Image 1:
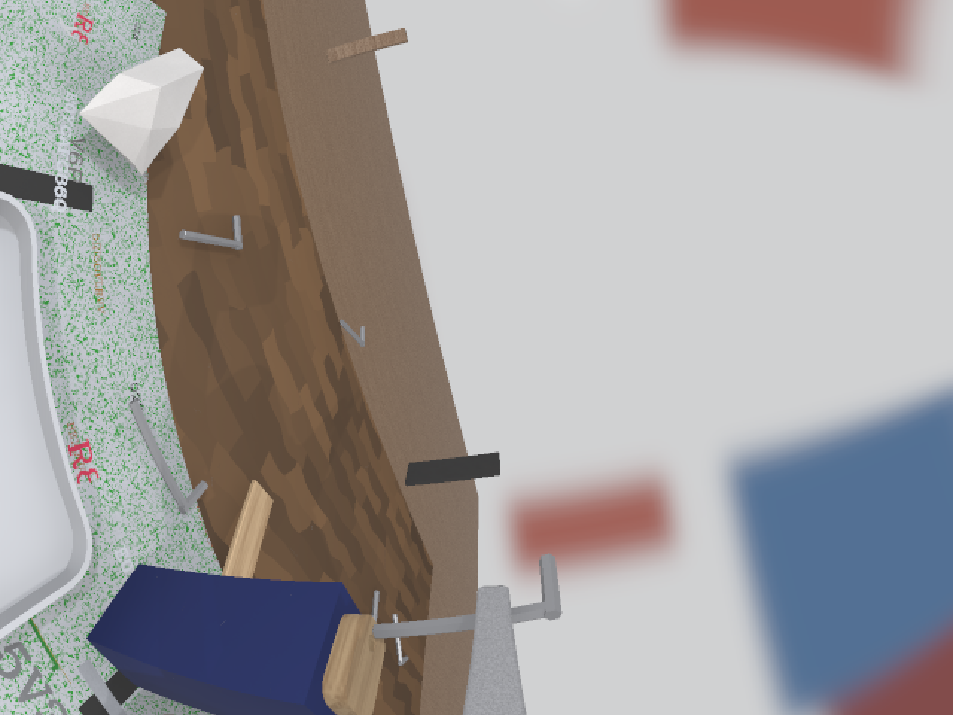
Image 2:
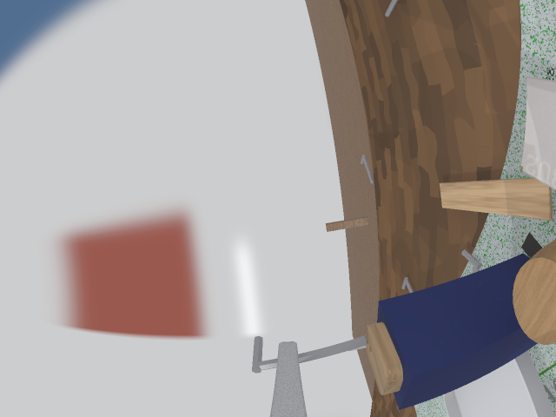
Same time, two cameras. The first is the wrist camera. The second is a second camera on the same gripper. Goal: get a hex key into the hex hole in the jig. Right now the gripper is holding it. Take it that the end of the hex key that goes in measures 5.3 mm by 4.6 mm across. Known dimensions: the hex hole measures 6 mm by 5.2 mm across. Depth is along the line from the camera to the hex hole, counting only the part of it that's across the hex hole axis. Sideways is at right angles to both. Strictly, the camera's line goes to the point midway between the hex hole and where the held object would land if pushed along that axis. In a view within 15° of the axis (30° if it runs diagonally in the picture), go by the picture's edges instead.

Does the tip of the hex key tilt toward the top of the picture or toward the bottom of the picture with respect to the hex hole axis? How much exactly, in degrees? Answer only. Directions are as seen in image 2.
Up, 6 degrees
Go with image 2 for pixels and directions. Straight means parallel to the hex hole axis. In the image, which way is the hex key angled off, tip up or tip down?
Tip up
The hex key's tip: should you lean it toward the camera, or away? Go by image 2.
away
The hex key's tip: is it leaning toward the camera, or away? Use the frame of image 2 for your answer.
toward
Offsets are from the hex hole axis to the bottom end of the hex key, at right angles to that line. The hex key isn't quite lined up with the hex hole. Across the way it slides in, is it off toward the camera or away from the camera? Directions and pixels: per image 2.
away
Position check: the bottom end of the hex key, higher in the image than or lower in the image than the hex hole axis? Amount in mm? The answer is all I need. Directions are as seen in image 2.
Higher, 3.6 mm
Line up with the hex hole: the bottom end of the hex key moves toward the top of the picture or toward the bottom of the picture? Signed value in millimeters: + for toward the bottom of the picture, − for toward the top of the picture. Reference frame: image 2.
3.6
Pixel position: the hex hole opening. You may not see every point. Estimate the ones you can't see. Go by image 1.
(371,643)
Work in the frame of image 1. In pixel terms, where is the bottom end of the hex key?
(375,631)
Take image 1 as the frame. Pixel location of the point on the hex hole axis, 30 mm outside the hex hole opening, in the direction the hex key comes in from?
(466,642)
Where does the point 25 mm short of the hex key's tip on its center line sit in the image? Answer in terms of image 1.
(448,625)
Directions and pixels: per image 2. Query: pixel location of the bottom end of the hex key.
(366,340)
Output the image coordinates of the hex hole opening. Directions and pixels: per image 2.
(369,346)
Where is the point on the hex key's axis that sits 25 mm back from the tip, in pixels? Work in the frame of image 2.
(316,354)
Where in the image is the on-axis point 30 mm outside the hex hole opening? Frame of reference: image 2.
(306,358)
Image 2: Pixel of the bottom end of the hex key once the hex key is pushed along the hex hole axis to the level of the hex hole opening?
(367,339)
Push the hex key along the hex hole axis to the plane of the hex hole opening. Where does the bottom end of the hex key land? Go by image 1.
(374,631)
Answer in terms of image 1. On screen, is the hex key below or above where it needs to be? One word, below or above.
above
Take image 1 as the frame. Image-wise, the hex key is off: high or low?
High
